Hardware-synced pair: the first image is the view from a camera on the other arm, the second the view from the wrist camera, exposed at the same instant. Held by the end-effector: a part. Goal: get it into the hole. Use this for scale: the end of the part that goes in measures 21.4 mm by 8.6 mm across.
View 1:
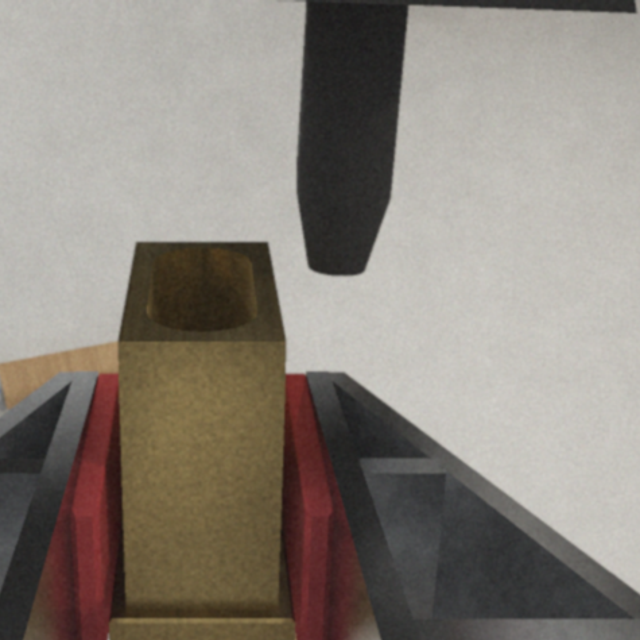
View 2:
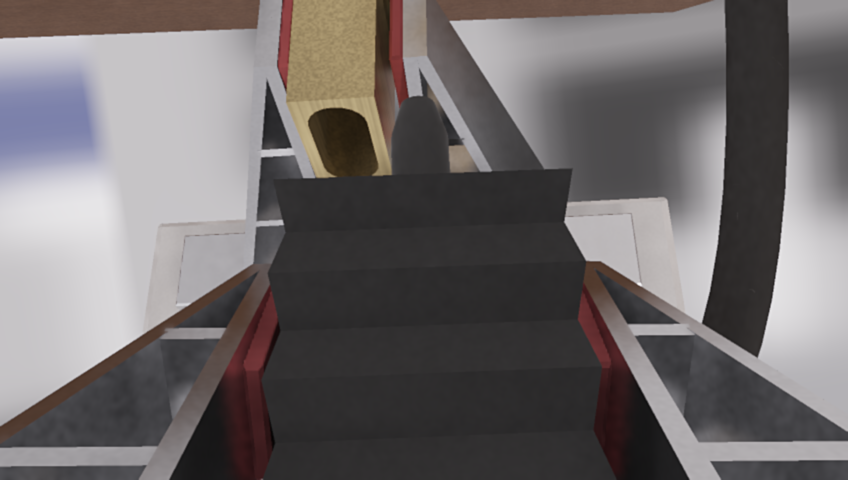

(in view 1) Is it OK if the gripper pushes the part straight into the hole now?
No. Twist the part 5° anticlockwise, as seen from its tail end. Move the part 12.8 mm to the left and 7.7 mm toward the viewer. Then slide it straight in.

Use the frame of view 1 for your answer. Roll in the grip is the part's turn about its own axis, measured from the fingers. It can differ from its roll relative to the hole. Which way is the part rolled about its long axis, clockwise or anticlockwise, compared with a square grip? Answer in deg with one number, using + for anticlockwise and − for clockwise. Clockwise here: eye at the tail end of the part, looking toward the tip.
0

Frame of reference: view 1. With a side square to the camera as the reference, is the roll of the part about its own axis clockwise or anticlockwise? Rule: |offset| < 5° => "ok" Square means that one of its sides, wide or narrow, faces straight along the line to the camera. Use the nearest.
ok
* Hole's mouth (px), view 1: (202, 285)
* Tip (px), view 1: (335, 255)
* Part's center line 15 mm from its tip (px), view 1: (346, 103)
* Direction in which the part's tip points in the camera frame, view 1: [-0.03, 0.94, 0.35]
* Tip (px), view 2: (418, 122)
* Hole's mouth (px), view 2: (344, 146)
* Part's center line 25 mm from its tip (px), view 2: (424, 260)
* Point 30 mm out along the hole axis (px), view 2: (338, 309)
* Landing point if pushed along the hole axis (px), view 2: (418, 118)
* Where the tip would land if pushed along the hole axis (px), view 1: (334, 261)

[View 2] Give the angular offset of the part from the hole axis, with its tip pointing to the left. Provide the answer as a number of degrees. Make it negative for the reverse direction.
1
